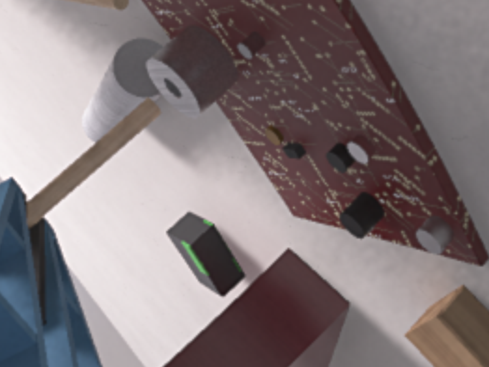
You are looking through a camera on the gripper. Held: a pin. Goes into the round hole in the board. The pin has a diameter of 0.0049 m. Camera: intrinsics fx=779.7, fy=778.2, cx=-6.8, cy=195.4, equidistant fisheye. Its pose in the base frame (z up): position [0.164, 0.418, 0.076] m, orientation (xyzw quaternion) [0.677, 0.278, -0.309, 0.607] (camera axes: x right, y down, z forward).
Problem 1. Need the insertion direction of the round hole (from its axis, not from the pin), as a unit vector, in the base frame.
[0.00, 0.00, -1.00]

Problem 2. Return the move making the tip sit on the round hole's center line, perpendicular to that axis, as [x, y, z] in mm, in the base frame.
[-0.1, -0.3, 0.0]

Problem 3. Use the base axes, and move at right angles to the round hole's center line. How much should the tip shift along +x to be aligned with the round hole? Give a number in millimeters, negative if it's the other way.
-0.1

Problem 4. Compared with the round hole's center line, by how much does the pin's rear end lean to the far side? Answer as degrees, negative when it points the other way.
-0.2

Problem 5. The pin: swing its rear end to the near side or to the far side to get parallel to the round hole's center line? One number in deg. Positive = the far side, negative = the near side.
0.2

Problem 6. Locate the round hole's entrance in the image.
x=172, y=88

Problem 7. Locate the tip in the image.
x=153, y=106

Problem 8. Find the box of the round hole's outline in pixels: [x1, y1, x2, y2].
[163, 78, 181, 98]

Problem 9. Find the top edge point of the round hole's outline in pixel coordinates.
x=164, y=79

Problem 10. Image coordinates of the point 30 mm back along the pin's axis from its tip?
x=55, y=191

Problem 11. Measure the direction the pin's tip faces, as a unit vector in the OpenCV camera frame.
[0.76, -0.65, 0.08]

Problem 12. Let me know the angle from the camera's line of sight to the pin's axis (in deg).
72.5°

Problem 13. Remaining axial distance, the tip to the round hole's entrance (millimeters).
6.3 mm

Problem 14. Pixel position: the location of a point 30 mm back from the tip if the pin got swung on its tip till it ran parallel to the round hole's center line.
x=55, y=191

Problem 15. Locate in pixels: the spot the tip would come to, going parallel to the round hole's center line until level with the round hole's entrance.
x=173, y=88

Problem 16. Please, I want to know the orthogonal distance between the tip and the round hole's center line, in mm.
0.4 mm
